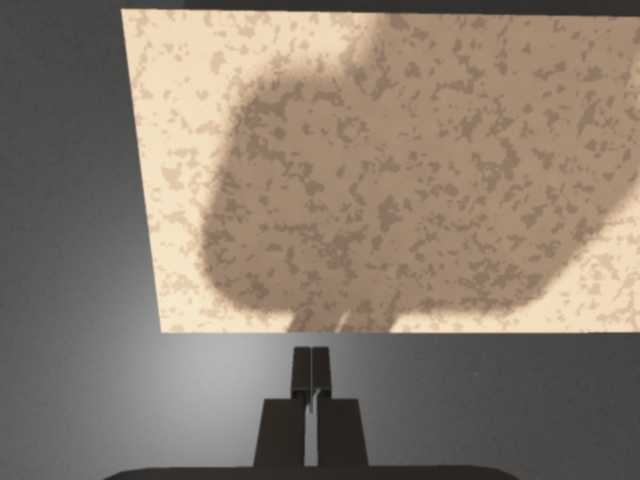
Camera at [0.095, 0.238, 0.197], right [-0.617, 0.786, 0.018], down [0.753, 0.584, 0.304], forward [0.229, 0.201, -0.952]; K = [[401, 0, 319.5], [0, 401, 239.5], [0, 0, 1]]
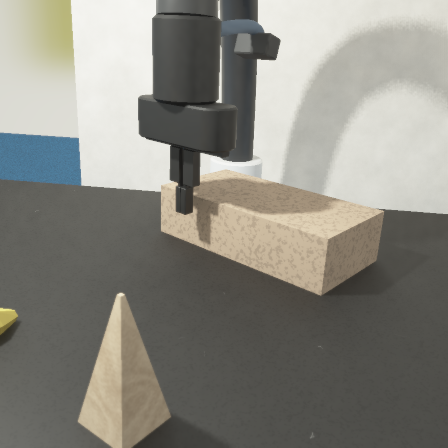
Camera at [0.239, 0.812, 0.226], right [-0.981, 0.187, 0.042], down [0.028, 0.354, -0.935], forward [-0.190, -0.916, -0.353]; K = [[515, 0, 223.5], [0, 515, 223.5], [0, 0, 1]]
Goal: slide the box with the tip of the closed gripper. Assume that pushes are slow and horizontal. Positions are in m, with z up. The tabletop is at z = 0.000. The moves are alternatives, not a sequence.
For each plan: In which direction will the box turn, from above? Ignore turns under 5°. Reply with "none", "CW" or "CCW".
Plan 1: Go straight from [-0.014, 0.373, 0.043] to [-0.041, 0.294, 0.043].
CCW
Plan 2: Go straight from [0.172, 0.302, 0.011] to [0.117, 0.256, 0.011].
CW
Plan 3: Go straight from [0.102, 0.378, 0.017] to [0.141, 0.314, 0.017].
none
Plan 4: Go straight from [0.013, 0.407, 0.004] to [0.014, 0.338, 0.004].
CCW
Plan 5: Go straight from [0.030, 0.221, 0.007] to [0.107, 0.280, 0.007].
CCW
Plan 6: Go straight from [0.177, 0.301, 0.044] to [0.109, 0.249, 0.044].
CW
